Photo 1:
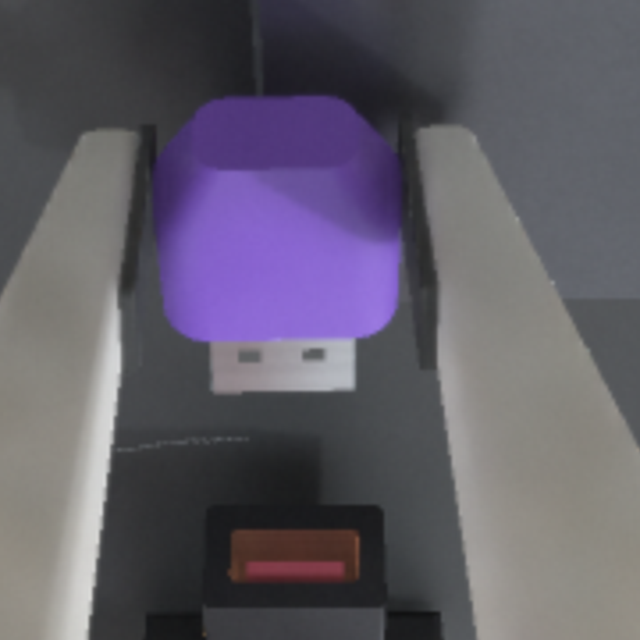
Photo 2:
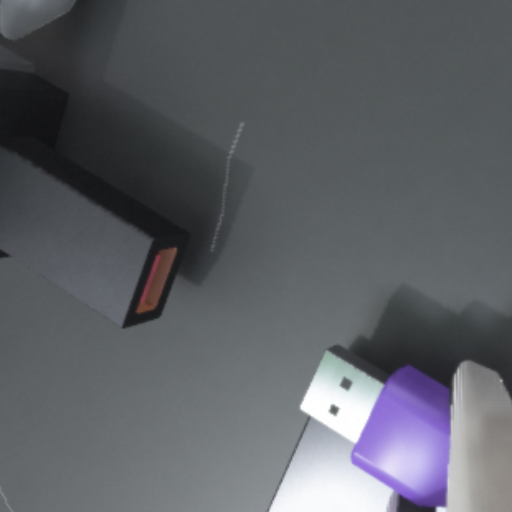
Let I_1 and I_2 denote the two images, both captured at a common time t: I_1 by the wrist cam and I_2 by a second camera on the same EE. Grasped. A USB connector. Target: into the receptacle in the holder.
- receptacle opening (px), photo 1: (294, 555)
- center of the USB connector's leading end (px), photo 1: (282, 369)
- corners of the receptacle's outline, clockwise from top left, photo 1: (231, 530), (357, 529), (359, 580), (229, 581)
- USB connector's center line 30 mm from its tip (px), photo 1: (275, 147)
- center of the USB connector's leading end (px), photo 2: (317, 375)
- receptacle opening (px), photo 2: (156, 280)
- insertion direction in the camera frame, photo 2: [-0.85, -0.50, 0.17]
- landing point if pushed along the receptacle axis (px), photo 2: (158, 275)
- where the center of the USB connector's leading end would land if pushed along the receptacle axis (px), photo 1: (284, 555)

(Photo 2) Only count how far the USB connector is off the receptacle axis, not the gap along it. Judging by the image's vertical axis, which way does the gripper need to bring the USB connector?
Down

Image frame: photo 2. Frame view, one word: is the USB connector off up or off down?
up

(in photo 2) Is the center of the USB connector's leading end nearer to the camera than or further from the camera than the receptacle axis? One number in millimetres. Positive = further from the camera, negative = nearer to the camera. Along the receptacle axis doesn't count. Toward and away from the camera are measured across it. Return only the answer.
-0.5

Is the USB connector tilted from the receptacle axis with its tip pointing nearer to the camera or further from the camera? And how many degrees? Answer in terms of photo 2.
0°

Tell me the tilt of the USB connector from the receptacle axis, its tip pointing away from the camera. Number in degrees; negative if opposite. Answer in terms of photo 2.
0

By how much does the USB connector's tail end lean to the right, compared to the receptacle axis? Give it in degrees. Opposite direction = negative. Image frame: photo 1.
-1

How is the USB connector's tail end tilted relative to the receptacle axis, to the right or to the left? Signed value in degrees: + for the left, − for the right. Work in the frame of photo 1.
1

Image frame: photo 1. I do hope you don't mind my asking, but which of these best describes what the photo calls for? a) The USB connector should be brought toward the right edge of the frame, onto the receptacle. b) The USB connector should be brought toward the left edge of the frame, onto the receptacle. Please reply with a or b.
a

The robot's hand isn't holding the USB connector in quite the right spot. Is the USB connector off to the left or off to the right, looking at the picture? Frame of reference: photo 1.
It's off to the left.

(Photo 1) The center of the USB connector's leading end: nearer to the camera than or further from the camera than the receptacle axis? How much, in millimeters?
0.0 mm
